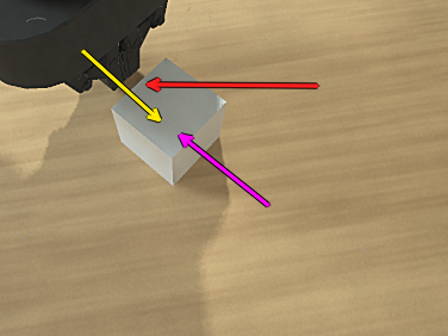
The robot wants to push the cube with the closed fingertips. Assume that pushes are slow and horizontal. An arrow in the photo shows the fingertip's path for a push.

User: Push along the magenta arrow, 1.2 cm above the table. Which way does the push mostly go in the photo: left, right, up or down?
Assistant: left

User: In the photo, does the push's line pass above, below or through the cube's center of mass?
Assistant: Through it

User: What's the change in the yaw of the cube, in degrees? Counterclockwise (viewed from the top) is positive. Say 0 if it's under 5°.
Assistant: 0
